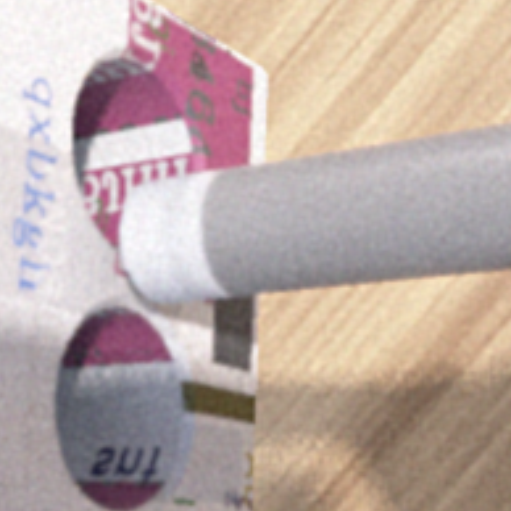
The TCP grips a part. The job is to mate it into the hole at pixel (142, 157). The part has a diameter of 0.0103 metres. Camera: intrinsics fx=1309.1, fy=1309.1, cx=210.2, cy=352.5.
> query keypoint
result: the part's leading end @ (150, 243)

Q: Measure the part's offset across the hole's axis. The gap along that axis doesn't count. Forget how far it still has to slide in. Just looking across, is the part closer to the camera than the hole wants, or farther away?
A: closer
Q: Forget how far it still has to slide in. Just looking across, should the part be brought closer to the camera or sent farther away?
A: farther away
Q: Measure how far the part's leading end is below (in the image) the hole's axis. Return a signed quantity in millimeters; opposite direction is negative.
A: 7
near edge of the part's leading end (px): (120, 249)
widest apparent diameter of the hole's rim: 203 px
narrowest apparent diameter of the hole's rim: 120 px
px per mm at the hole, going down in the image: 11.7
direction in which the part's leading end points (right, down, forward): [-0.82, 0.06, 0.57]
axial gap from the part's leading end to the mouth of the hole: 2 mm
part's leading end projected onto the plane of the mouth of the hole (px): (130, 246)
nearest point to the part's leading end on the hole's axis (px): (161, 153)
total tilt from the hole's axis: 0°
